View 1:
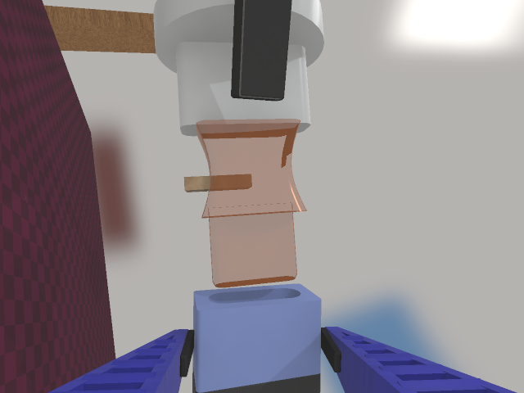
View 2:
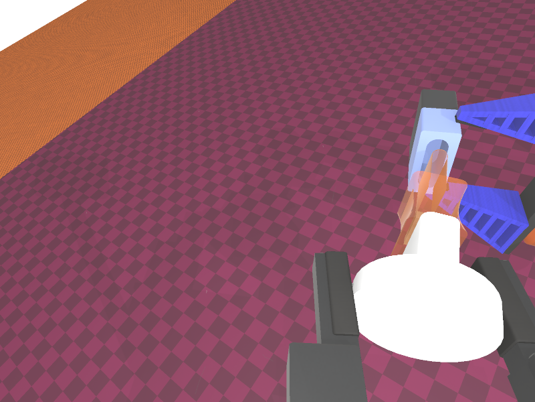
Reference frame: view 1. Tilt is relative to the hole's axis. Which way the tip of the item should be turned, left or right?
It should be turned to the left.
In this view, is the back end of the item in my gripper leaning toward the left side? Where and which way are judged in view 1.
Yes
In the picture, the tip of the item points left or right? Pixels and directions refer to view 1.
right
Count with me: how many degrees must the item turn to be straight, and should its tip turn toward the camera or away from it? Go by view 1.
2 degrees, away from the camera.
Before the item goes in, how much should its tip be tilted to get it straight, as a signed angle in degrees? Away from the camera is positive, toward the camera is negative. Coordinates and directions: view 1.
+2°
